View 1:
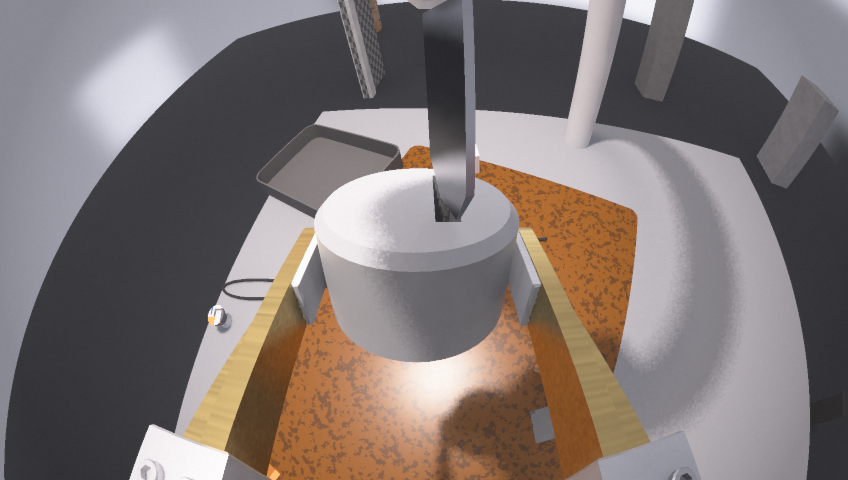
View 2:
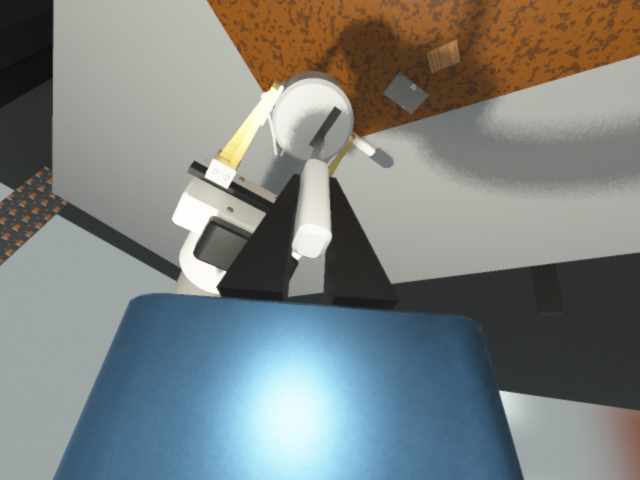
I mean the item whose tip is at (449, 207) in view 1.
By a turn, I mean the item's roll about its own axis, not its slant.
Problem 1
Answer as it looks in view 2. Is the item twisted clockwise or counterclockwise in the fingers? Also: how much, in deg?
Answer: 16° clockwise
